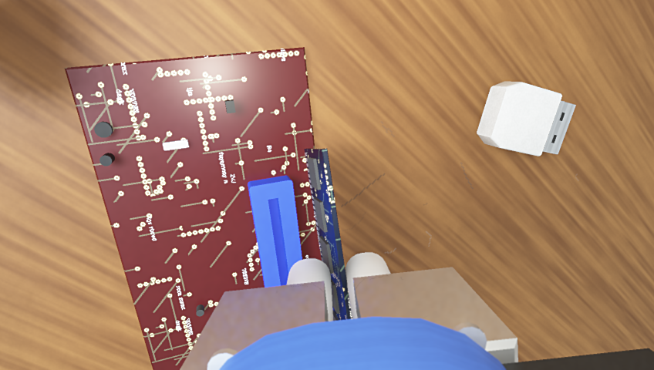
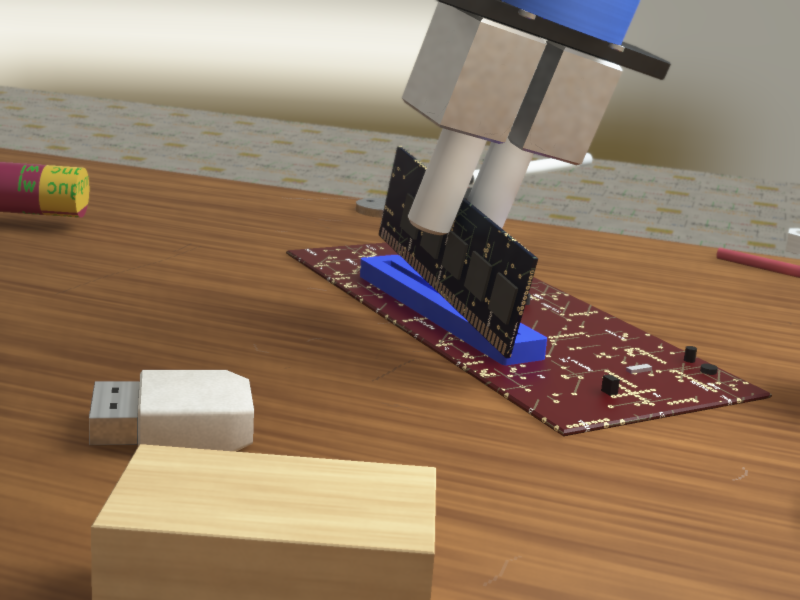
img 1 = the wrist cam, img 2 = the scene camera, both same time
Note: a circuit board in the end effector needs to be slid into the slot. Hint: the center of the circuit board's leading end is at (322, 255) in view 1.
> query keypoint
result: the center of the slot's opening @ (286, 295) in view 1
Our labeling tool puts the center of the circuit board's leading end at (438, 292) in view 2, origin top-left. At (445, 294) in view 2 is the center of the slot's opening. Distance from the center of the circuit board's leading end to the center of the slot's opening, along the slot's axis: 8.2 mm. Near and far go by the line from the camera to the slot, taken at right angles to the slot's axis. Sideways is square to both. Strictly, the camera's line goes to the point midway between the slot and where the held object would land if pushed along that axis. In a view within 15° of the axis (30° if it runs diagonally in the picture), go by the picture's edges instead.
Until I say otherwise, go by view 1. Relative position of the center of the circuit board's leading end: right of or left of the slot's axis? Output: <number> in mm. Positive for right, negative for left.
19.2
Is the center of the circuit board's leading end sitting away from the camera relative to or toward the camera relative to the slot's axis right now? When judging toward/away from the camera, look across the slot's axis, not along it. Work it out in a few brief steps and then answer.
View 1: leading end at (322, 255), slot at (286, 295)
View 2: leading end at (438, 292), slot at (445, 294)
Let g be the gap along the axis, d the offset away from view 1's camera, and s the offset to the right in view 1
s ≈ 19.2 mm
In view 1 it looks -9.2 mm out along the axis: 0.56 g + 0.83 d - 0.09 s = -9.2
In view 2 it looks 0.6 mm out along the axis: 0.95 g + 0.2 d - 0.22 s = 0.6
Solving: g = 8.1 mm, d = -14.5 mm
=> Toward
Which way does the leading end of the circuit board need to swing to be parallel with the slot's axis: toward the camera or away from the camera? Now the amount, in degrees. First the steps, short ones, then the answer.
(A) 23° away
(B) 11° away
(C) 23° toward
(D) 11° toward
If it were straight, the circuit board would be seen about 31° from end-on
It's seen about 20° from end-on
Its back end leans 31 - 20 = 11° toward the camera, so its leading end points away from the camera
=> D
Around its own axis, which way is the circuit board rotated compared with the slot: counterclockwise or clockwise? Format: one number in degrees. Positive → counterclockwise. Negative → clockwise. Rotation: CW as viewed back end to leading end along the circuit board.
1
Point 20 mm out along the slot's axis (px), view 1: (297, 325)
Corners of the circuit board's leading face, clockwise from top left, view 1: (304, 153), (309, 153), (339, 349), (335, 350)
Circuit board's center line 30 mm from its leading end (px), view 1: (342, 281)
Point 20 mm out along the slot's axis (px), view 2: (450, 237)
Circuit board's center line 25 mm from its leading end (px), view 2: (456, 221)
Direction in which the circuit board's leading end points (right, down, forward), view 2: [-0.20, 0.88, 0.44]
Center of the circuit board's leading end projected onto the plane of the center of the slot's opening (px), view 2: (436, 316)
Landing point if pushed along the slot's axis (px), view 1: (317, 246)
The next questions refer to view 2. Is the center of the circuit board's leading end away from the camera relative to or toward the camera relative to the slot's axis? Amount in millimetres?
Toward, 24.1 mm
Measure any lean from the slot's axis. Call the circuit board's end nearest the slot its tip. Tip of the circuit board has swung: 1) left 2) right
1
